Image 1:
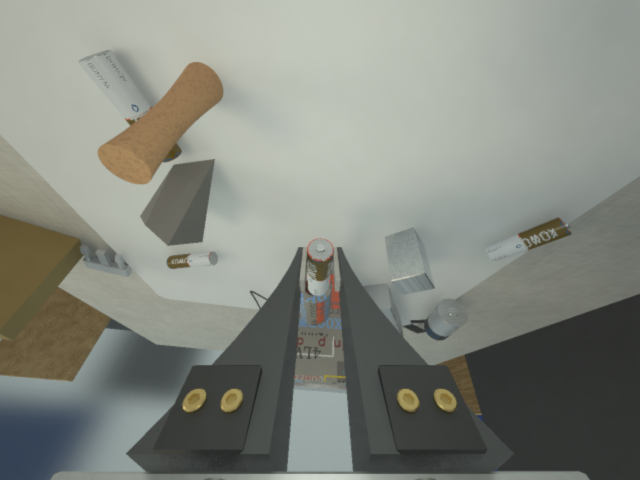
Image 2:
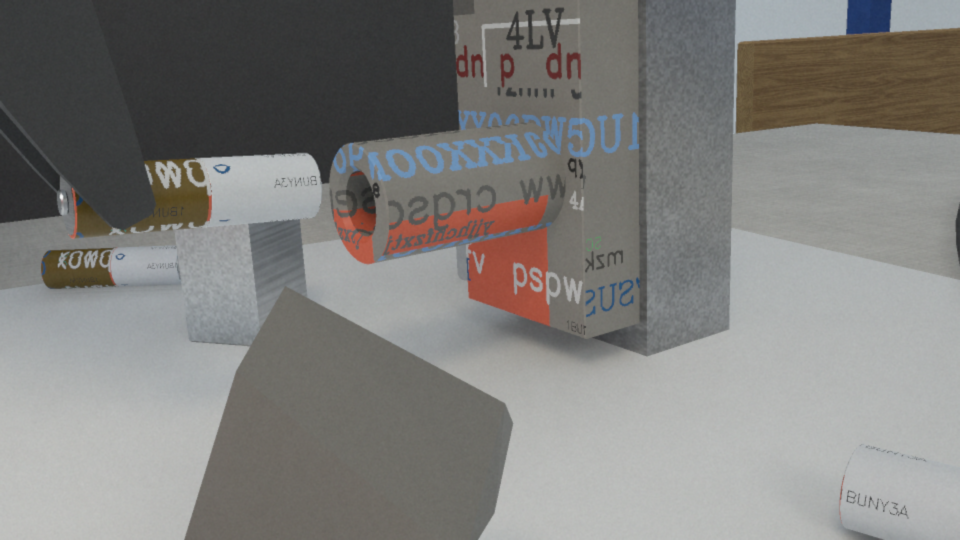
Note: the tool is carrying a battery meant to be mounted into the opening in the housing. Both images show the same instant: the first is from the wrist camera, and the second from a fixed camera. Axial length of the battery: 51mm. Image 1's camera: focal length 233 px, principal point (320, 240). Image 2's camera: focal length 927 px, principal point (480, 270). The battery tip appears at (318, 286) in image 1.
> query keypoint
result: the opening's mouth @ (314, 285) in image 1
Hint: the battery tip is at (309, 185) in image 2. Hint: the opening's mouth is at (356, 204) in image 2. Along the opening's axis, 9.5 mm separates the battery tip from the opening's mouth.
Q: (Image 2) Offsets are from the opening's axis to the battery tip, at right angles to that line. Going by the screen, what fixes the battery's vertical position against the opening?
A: Bring it lower

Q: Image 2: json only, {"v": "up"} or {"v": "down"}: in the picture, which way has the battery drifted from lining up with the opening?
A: {"v": "up"}

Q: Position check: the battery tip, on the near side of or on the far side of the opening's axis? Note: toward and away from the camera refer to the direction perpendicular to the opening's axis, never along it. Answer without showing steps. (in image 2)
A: Far side

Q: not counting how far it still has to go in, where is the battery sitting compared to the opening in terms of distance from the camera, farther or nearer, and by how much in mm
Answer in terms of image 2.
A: farther, 2.4 mm

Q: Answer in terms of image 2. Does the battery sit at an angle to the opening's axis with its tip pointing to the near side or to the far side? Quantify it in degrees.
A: Near side, 1°

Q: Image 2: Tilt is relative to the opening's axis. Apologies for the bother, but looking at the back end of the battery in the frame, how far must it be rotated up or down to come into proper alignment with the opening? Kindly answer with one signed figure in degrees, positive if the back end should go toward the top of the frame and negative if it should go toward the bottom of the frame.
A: -4°
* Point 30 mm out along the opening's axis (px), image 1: (313, 264)
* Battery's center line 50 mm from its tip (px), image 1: (320, 248)
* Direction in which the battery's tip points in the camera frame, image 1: [-0.03, 0.56, 0.83]
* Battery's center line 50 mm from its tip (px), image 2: (66, 202)
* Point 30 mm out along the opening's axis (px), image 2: (228, 225)
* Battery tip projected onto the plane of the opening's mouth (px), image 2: (347, 180)
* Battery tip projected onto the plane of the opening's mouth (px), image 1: (318, 292)

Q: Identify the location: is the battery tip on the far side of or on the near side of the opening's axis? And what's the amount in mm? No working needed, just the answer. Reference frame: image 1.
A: Near side, 5.5 mm
